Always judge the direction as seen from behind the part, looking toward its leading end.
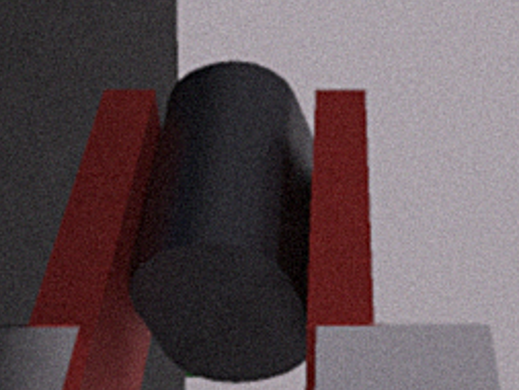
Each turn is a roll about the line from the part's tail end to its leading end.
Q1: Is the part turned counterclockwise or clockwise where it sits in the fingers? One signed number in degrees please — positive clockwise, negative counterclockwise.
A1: -17
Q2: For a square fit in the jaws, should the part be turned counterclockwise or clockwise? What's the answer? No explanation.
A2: Clockwise
